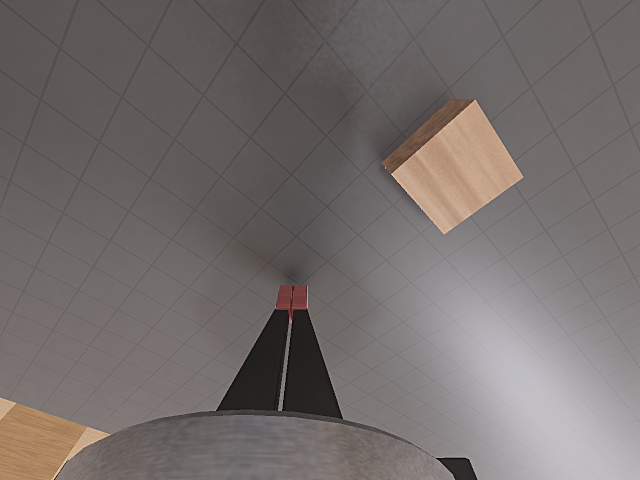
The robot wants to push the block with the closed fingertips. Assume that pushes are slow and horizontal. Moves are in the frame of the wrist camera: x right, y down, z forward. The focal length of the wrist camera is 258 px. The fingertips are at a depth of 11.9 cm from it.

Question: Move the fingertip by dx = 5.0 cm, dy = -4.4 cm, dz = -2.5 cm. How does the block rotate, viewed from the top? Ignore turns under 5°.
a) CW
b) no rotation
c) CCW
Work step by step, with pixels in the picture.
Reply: The push goes from (293, 292) to (423, 184).
In the picture, it goes mostly right.
The center of mass is at (447, 169).
The push's line passes through the center of mass.
Pushing right, through the center of mass, slides it with almost no turn.
Answer: b
